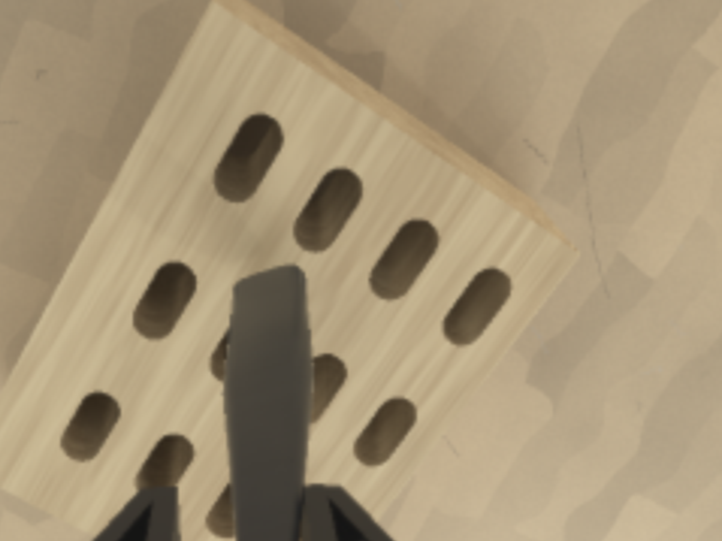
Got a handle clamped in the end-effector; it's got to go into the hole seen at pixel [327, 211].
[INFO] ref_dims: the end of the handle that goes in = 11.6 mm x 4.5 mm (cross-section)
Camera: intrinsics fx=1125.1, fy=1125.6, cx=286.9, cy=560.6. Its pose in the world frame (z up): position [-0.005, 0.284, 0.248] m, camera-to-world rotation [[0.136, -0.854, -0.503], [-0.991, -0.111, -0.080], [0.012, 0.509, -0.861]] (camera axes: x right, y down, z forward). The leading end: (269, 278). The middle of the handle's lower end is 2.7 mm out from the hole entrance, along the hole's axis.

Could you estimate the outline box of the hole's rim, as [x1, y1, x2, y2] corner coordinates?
[293, 167, 363, 252]

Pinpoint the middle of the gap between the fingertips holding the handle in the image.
(241, 517)

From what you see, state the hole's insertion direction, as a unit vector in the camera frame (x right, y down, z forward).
[-0.01, -0.51, 0.86]

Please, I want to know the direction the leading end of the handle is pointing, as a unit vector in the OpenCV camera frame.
[-0.01, -0.51, 0.86]

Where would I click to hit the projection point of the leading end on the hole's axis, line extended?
(328, 215)

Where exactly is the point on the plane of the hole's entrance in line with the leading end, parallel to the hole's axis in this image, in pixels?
(269, 273)

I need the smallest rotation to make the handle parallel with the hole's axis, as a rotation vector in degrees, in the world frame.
[0, 0, 0]

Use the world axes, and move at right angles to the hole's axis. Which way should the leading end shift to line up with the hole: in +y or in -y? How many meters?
-y, 0.0078 m

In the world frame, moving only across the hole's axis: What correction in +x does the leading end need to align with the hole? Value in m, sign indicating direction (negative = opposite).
+0.0108

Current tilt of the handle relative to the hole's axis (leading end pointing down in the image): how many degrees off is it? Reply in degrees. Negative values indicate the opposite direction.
0.0

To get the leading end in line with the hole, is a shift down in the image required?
No

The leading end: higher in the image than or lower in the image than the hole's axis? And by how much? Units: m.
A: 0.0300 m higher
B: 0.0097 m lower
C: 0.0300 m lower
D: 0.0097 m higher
B

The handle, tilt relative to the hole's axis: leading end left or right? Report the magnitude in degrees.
0.0°

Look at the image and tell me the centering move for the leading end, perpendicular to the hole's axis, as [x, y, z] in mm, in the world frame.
[10.8, -7.8, 0.0]

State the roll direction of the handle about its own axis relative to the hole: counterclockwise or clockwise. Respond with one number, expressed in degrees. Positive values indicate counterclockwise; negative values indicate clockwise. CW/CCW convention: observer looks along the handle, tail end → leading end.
-40.8

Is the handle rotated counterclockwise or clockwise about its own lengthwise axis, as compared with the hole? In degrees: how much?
Clockwise, 40.8°
